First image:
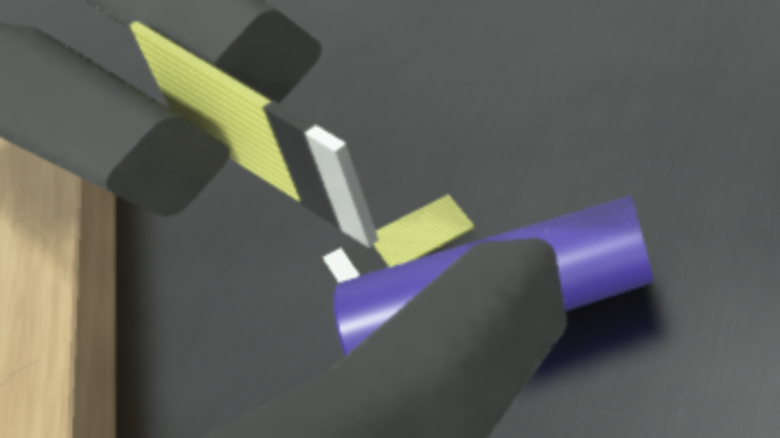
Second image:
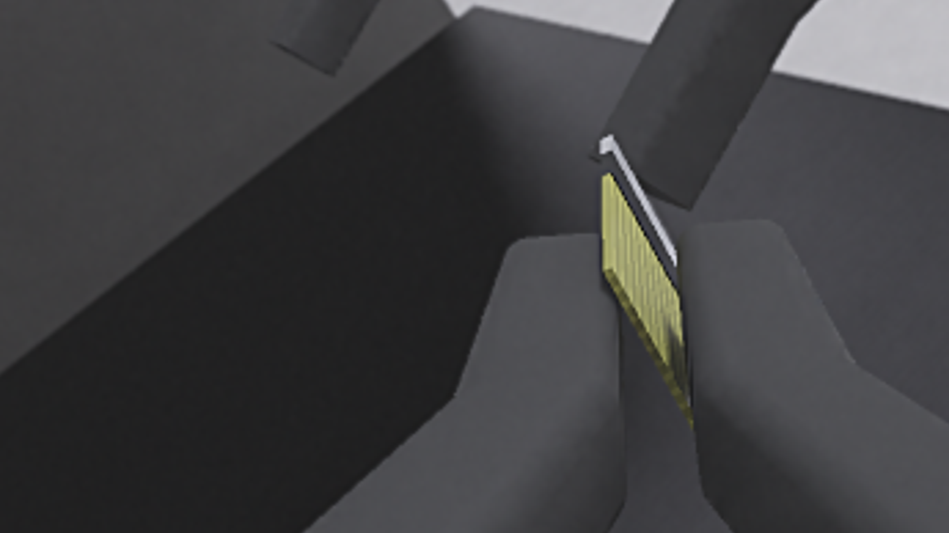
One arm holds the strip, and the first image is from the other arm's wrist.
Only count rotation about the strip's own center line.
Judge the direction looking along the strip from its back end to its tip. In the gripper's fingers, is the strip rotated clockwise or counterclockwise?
counterclockwise
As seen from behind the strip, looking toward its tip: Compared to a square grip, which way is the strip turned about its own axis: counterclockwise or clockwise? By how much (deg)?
23° counterclockwise
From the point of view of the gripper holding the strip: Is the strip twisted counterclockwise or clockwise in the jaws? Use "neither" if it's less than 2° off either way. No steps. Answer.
counterclockwise
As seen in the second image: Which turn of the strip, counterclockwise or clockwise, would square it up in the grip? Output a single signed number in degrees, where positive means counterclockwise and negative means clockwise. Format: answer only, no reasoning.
-23
